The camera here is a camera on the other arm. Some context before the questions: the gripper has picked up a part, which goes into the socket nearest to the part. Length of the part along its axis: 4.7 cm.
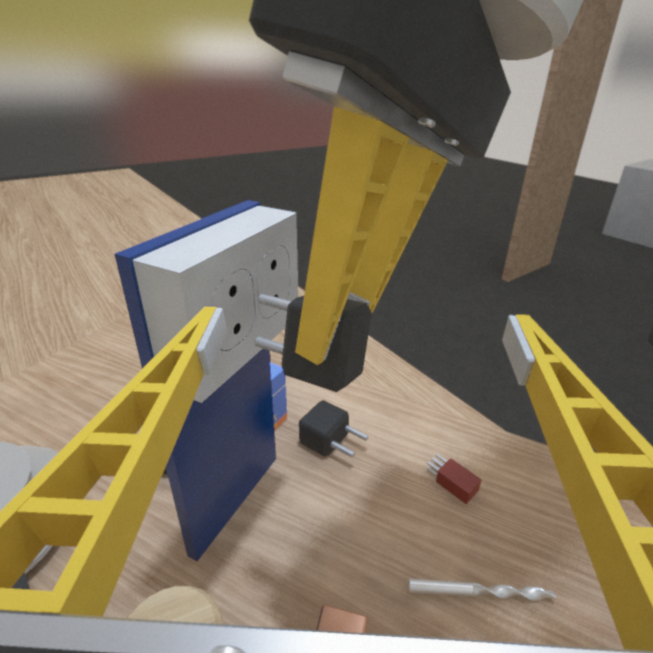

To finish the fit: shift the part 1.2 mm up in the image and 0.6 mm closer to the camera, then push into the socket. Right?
Not yet. Turn the part 16 deg counterclockwise, as seen from its back end. Then make that move, and guide it straight in.

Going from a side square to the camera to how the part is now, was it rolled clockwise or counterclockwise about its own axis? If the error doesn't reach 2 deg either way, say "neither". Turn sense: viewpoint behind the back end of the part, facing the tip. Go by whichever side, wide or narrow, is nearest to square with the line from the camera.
Counterclockwise

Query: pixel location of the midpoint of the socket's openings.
(235, 310)

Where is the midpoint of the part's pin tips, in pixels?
(258, 320)

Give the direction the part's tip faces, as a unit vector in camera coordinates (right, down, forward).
[-0.90, -0.21, 0.39]

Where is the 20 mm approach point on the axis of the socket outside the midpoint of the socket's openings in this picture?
(273, 321)

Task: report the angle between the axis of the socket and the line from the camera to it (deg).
56 deg

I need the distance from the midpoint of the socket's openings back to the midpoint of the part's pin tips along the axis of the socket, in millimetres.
12.4 mm

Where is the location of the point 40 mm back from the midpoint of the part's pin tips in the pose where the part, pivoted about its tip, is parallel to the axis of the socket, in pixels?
(343, 345)

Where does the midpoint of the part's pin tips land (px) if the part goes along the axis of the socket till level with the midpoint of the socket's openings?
(235, 313)

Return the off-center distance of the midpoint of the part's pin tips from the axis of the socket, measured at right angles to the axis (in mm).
1.4 mm
